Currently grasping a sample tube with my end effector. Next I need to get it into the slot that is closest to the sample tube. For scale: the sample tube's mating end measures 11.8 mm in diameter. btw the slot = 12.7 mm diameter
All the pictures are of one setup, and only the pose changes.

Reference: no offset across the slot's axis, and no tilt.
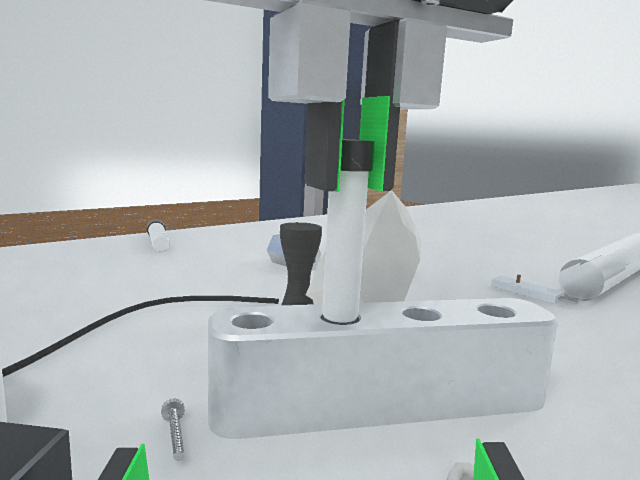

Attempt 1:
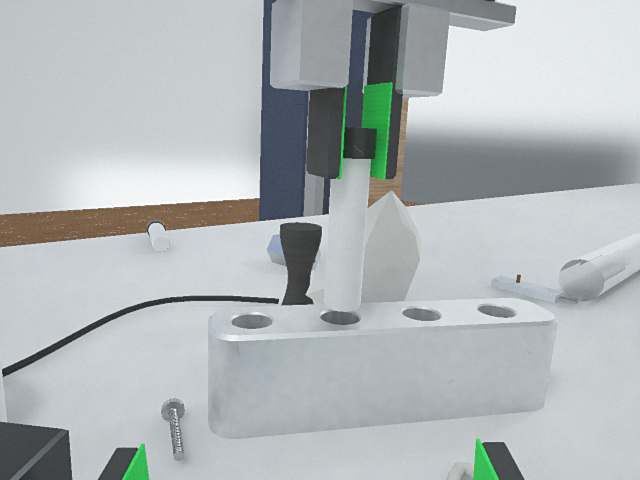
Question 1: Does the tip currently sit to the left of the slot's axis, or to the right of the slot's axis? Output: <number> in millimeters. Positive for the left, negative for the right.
0
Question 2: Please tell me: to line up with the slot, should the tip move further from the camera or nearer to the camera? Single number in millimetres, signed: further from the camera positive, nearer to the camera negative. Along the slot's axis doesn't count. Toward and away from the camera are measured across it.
0
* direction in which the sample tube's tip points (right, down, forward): [-0.05, 0.97, 0.23]

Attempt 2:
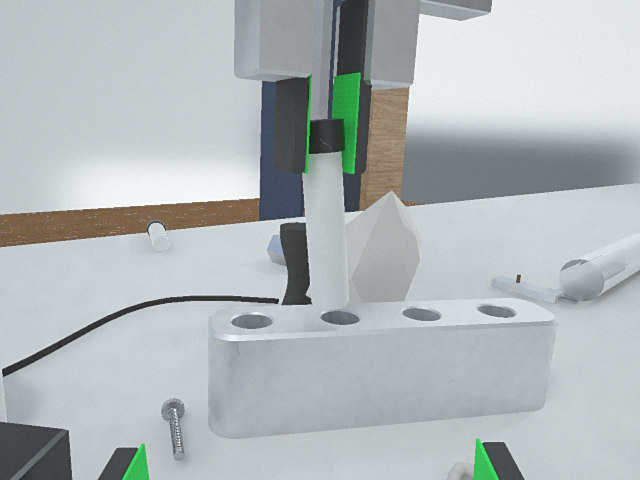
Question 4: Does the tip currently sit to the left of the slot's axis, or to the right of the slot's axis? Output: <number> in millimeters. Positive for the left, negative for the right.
3
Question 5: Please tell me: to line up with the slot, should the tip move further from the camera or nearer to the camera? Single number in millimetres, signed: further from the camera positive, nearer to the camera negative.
4
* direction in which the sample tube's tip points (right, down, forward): [0.06, 0.96, 0.27]

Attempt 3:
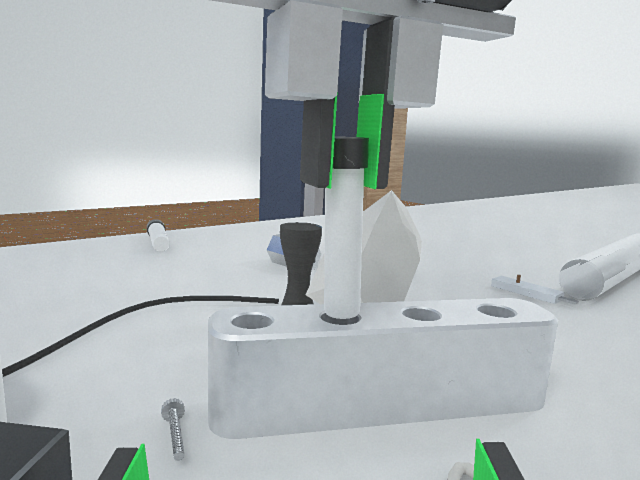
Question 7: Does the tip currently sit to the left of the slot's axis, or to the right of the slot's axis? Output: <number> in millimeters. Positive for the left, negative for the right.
-1
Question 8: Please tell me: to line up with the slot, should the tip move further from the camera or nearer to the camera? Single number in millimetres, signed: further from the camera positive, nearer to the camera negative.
-2
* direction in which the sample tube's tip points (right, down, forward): [-0.01, 0.97, 0.24]
